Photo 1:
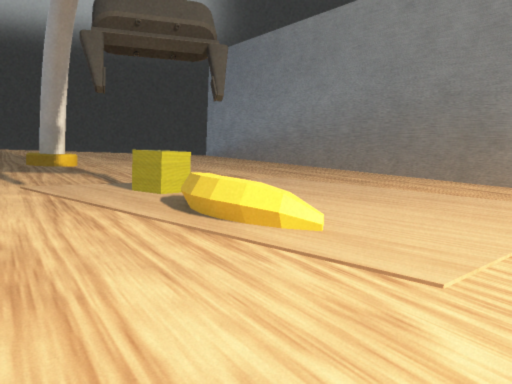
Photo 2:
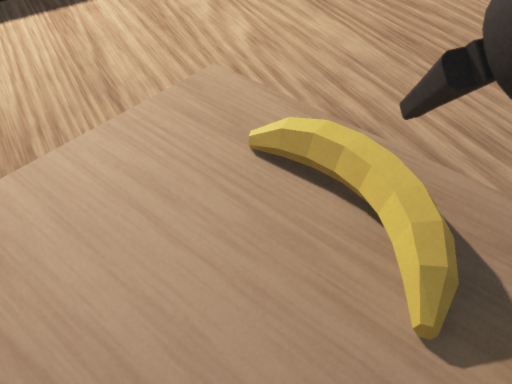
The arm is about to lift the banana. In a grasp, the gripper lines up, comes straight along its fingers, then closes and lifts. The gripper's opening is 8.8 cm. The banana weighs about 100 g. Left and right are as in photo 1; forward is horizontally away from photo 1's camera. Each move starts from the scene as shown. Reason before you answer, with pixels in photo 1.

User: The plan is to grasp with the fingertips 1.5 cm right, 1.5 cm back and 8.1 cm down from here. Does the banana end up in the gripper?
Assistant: Open fingertips: [117, 194] and [227, 195]
Their height above the table: 1.1 cm
Way in: clear.
The fingers overlap it by 2.8 cm from their tips.
Width at the pads: 3.3 cm
Once gripped, the pads press on it head-on.
Weight: about 100 g
Center of mass: [222, 195]
The pads can hold that.
Answer: Yes

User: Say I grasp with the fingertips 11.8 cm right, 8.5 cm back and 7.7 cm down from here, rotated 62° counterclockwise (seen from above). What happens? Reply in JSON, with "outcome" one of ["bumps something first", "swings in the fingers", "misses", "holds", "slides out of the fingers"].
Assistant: Open fingertips: [309, 216] and [318, 200]
Their height above the table: 1.5 cm
Way in: clear.
The fingers overlap it by 1.0 cm from their tips.
They meet a corner or a slope.
That's too steep for friction to hold.
Answer: {"outcome": "slides out of the fingers"}
